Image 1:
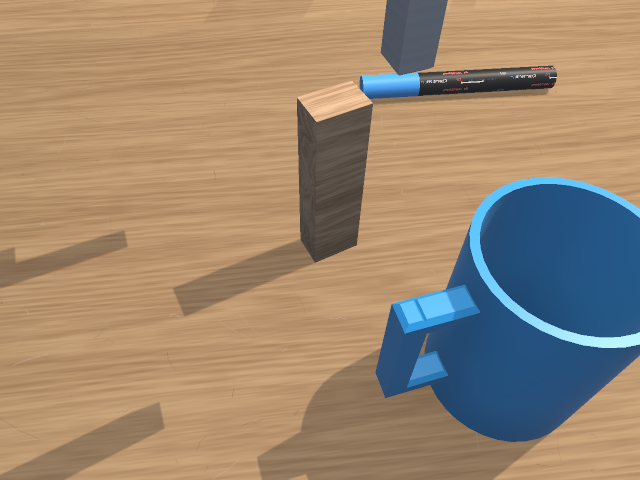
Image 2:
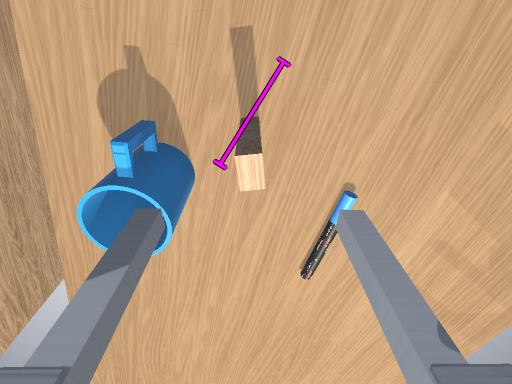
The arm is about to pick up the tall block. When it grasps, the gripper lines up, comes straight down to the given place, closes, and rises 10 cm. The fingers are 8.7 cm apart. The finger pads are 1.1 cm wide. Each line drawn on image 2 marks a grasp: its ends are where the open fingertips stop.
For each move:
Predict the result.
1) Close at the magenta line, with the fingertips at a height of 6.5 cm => A finger catches its edge, and pushes it aside.
